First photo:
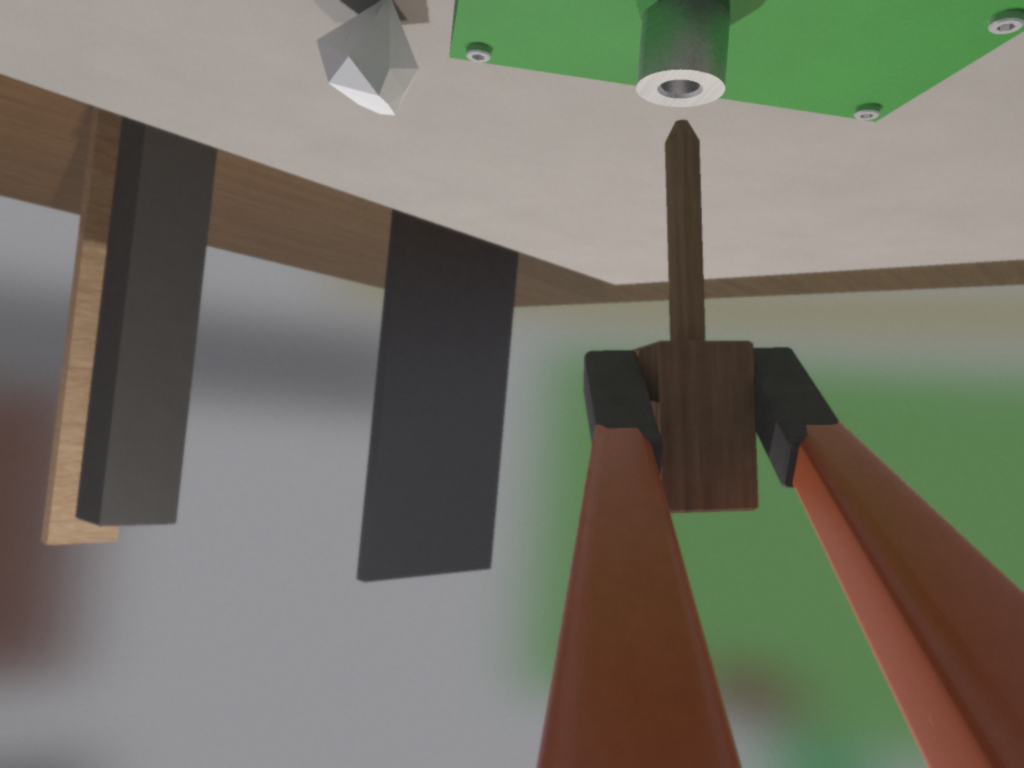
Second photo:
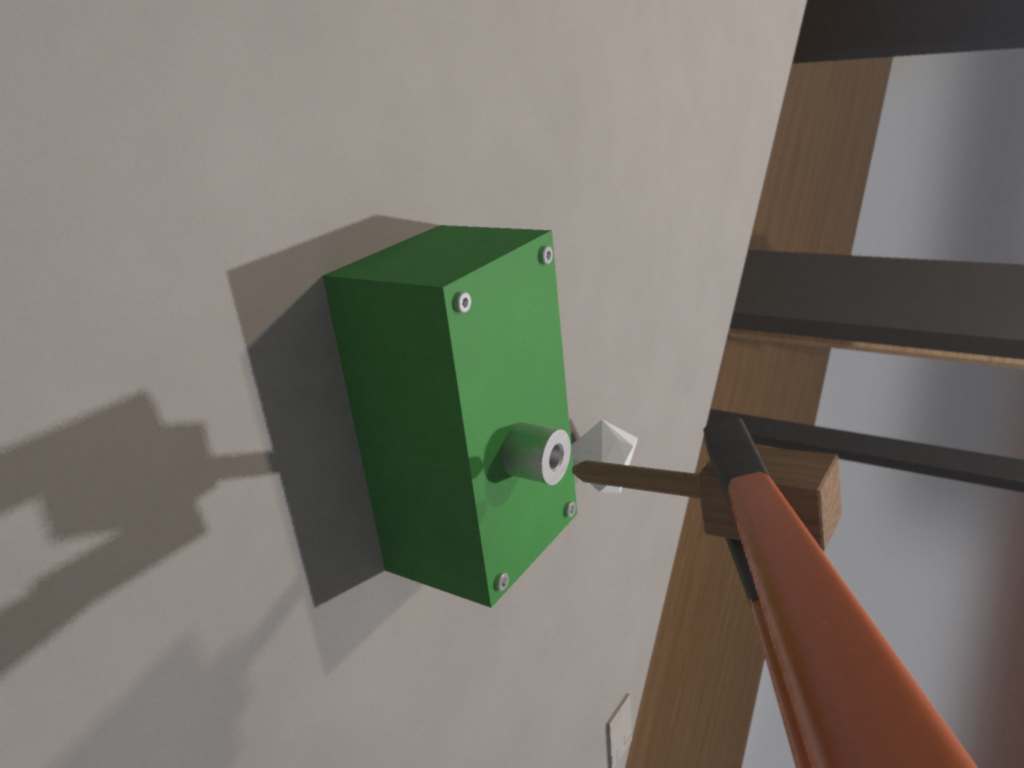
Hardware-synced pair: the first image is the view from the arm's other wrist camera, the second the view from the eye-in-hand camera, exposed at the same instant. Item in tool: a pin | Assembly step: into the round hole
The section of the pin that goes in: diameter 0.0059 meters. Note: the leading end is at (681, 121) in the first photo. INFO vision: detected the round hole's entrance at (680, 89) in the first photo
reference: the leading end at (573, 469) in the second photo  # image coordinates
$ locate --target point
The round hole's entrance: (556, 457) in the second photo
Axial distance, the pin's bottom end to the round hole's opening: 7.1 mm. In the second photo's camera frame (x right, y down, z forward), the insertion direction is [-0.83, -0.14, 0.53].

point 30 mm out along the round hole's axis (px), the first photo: (667, 258)
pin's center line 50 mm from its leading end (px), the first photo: (689, 416)
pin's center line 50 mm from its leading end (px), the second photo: (762, 494)
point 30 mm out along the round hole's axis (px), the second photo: (659, 479)
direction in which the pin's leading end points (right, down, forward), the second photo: [-0.81, -0.05, 0.58]
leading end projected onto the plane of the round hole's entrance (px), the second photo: (550, 464)
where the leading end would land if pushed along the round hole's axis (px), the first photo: (684, 81)

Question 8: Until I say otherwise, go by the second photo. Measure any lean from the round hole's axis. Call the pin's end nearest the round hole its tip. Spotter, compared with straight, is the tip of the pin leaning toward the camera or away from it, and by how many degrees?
Away from the camera, 4°

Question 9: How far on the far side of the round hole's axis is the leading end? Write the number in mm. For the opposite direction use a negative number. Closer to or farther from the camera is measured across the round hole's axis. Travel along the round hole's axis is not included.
-2.5

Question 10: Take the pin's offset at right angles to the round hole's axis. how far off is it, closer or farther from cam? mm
closer, 2.5 mm

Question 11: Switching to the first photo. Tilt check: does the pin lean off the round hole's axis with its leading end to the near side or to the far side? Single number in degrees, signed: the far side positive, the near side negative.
-1

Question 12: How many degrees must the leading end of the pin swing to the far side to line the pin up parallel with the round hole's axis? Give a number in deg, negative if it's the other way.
+1

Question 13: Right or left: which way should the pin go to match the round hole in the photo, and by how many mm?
Left, 0.7 mm

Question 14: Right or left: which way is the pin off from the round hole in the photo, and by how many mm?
Right, 0.7 mm

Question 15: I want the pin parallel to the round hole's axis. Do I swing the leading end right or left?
right

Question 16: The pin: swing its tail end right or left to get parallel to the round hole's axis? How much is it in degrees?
left, 6 deg
